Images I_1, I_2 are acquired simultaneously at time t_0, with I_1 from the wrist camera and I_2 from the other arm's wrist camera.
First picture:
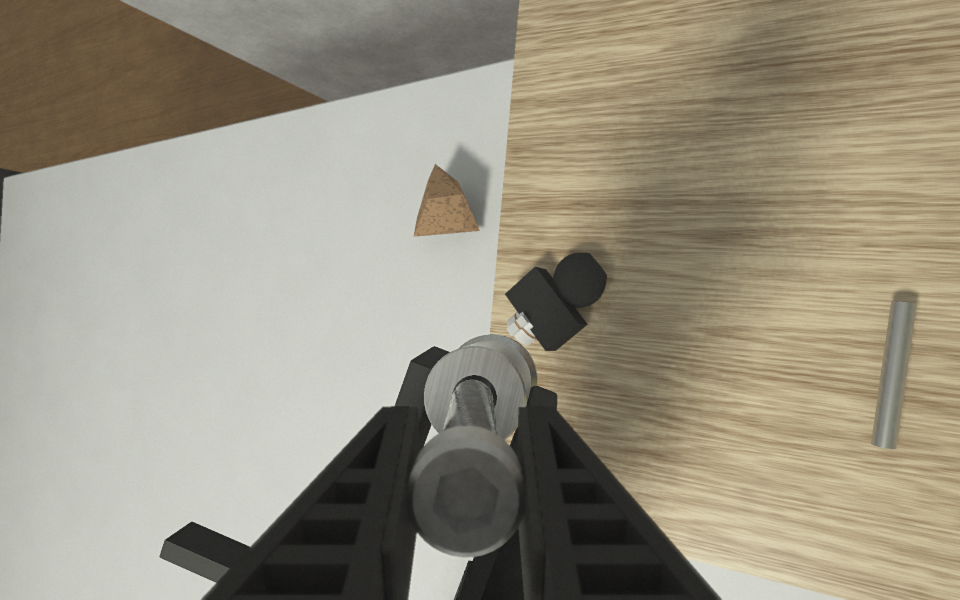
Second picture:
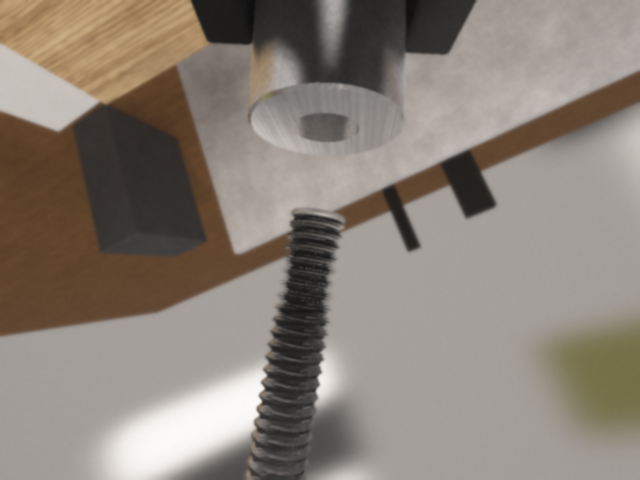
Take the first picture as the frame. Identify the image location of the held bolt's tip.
(472, 399)
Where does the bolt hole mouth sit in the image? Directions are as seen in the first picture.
(474, 397)
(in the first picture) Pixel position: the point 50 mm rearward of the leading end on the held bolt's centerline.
(466, 482)
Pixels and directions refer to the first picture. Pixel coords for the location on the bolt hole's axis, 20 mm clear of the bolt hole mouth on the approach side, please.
(461, 411)
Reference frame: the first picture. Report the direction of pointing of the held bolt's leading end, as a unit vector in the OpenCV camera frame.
[0.00, -0.03, 1.00]
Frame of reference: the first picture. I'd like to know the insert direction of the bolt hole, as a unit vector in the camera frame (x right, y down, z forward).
[0.11, 0.03, 0.99]
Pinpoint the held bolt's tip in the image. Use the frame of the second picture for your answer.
(318, 214)
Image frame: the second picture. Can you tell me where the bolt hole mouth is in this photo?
(325, 129)
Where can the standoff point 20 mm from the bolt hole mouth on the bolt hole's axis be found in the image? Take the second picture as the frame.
(320, 271)
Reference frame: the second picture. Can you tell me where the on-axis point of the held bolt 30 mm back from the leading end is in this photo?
(281, 438)
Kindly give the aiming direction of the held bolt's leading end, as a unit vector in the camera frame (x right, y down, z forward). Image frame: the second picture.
[0.16, -0.98, 0.13]
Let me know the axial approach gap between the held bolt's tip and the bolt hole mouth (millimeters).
12.0 mm
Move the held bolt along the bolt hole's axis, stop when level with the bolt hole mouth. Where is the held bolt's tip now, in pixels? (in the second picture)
(321, 133)
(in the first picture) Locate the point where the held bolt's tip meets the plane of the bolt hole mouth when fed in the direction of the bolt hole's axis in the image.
(479, 392)
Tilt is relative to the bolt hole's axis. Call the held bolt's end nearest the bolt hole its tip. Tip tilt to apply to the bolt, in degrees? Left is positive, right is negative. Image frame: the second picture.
+7.0°
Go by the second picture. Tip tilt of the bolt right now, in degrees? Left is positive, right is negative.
-7.0°
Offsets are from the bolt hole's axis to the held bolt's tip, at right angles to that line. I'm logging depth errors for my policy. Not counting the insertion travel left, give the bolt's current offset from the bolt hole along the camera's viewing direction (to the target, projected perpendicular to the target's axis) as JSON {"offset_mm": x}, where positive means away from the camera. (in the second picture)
{"offset_mm": 1.4}
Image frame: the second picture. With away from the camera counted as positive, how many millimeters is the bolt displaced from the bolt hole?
1.4 mm
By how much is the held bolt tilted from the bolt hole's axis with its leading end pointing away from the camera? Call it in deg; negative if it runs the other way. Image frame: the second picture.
1.0
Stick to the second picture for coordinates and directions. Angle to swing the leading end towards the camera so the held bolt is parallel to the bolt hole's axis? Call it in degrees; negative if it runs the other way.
1.0
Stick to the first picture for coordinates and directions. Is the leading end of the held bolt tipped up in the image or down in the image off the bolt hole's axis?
Up
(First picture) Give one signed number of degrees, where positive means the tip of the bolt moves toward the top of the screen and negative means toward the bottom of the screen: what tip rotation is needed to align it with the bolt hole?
-3.3
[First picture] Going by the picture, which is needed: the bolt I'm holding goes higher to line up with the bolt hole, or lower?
lower
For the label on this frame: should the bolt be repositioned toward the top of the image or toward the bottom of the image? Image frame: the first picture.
Bottom
